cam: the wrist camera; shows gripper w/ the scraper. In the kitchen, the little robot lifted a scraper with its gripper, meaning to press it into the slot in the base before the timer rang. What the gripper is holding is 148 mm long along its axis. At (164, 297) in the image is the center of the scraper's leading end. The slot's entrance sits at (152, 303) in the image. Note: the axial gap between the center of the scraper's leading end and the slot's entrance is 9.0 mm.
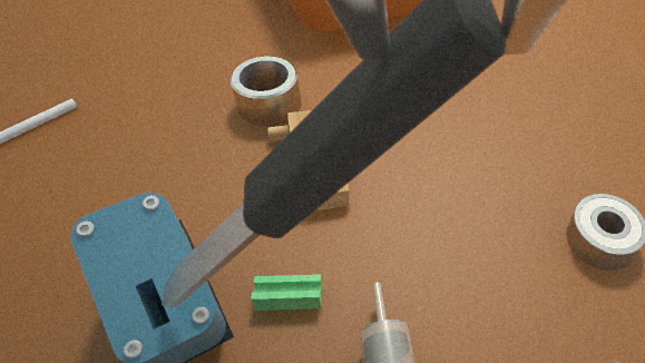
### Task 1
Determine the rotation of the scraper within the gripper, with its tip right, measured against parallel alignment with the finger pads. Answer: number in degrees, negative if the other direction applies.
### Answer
-44

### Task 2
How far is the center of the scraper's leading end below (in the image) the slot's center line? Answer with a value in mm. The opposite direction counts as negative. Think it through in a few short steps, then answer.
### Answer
Tip at (164, 297), slot at (152, 303)
Gap along the axis ≈ 9.0 mm
Pushed straight in, it lands at (169, 301)
Its miss has a component of 2.6 px up in the image
Scale that way ≈ 2.94 px/mm
Offset = 2.6 / 2.94 = 0.9 mm
=> -0.9

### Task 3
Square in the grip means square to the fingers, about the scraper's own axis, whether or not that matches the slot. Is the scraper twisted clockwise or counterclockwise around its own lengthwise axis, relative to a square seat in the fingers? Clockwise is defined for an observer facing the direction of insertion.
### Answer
counterclockwise

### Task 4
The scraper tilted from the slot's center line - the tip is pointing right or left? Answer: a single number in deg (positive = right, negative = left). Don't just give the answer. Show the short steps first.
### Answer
Tip at (164, 297)
50 mm back along its center line: (238, 230)
If it were straight, that would be at (127, 261)
The difference has a component of 96.2 px right
At about 3.89 px/mm, that's 96.2 / 3.89 = 24.7 mm
Its back end leans asin(24.7 / 50) = 30° that way, so its tip points left
=> -30

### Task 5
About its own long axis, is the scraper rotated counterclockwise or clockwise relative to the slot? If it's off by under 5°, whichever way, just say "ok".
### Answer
clockwise

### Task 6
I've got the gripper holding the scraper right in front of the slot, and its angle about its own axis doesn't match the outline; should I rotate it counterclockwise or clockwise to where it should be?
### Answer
Rotate it 28° counterclockwise.

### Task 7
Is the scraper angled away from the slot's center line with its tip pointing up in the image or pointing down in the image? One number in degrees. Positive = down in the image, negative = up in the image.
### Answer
15

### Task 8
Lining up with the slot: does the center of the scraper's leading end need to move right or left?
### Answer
left

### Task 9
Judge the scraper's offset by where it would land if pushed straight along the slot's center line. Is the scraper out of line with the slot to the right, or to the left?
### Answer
right
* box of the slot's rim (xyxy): [135, 278, 170, 329]
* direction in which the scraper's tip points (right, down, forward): [-0.68, 0.53, 0.51]
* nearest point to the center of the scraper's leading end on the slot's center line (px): (147, 298)
